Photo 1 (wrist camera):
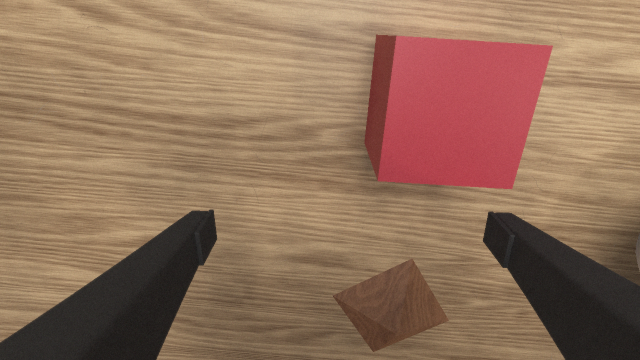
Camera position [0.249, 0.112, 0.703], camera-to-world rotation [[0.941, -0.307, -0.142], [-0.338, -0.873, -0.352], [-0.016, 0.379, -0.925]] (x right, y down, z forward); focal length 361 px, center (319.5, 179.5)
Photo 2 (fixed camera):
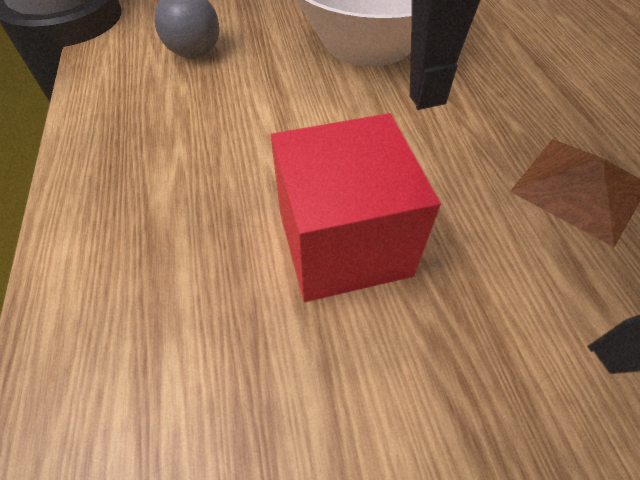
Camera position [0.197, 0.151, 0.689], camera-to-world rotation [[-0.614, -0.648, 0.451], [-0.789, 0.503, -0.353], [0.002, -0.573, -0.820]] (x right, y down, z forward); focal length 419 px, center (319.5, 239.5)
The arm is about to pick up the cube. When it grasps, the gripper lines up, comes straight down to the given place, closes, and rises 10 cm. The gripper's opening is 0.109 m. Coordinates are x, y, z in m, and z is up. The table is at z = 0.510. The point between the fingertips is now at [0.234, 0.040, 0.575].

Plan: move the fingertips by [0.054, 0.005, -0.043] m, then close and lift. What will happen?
It's held firmly, and lifts cleanly.
